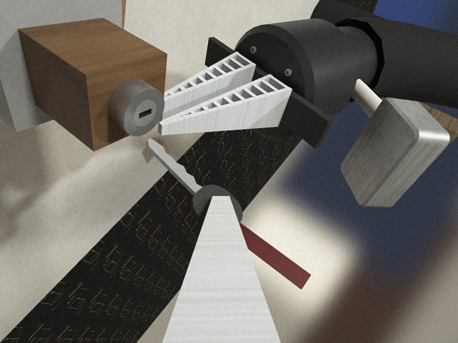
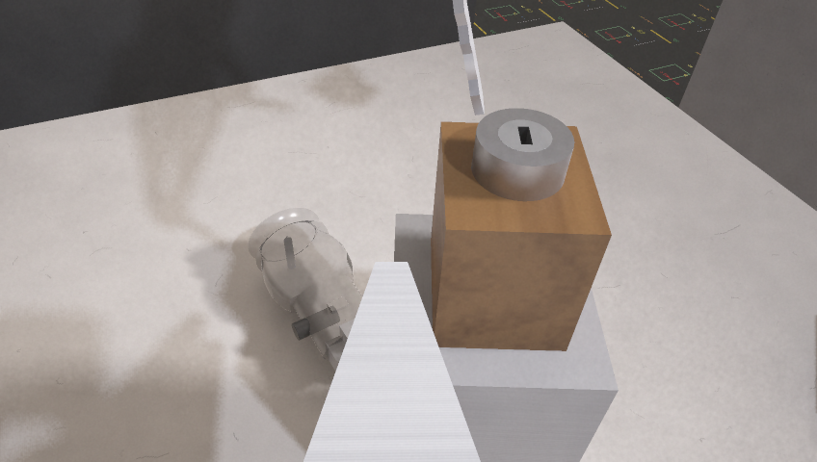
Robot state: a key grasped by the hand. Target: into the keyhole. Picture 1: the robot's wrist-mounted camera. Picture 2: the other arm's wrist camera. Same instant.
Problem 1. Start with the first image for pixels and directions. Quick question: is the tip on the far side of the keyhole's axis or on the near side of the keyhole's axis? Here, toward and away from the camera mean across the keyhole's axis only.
far side
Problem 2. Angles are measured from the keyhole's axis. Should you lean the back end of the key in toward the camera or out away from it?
toward
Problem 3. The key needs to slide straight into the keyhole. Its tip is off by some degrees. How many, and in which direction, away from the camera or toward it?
12 degrees, toward the camera.
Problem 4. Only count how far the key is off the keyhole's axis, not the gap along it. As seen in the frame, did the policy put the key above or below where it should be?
Below
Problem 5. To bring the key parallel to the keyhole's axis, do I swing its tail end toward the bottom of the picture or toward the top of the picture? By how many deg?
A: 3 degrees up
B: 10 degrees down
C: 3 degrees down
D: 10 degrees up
D
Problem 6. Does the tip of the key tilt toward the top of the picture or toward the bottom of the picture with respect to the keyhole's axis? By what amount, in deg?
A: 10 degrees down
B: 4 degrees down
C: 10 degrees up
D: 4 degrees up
C
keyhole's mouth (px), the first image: (145, 113)
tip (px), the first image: (148, 140)
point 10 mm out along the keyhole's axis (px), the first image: (162, 124)
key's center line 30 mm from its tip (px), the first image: (196, 189)
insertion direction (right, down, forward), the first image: [-0.78, -0.53, 0.34]
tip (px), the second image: (479, 112)
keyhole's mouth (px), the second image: (525, 135)
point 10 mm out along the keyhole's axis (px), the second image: (533, 97)
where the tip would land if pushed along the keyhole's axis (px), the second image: (477, 129)
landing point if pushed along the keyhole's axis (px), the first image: (141, 135)
